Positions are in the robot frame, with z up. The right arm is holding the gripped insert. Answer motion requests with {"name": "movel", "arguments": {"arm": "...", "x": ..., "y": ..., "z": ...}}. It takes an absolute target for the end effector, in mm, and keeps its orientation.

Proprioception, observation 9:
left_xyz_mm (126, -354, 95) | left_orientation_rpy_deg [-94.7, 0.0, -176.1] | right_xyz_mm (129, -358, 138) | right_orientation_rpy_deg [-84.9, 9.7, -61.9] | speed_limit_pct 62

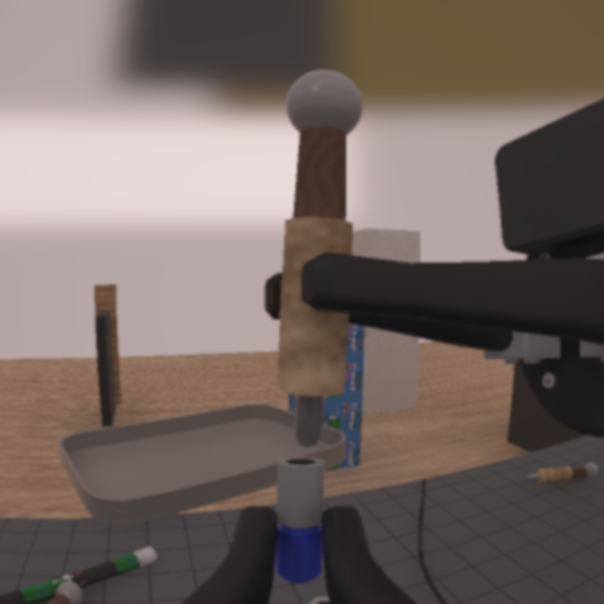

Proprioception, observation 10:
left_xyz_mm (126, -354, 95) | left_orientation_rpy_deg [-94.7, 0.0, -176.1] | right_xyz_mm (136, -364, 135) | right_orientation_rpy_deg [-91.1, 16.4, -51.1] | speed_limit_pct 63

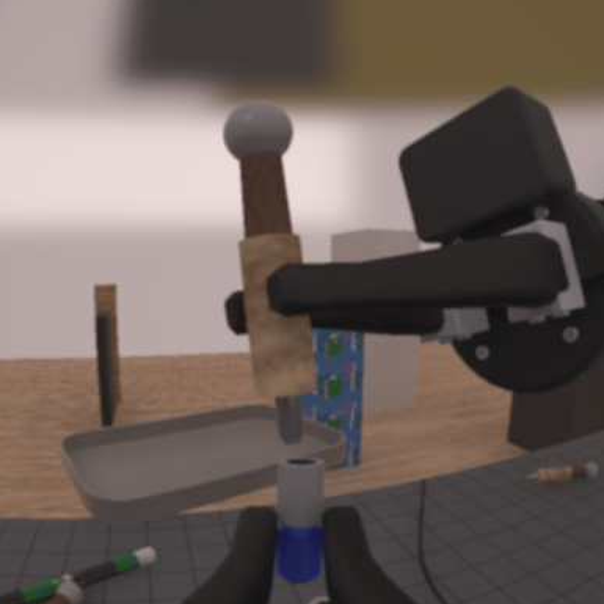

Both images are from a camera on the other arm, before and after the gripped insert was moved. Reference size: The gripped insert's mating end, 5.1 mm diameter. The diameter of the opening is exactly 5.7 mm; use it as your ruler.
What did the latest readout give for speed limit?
63%
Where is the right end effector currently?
(136, -364, 135)
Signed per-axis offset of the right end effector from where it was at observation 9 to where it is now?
(7, -6, -3)
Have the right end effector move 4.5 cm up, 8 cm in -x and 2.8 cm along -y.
{"name": "movel", "arguments": {"arm": "right", "x": 56, "y": -392, "z": 180}}
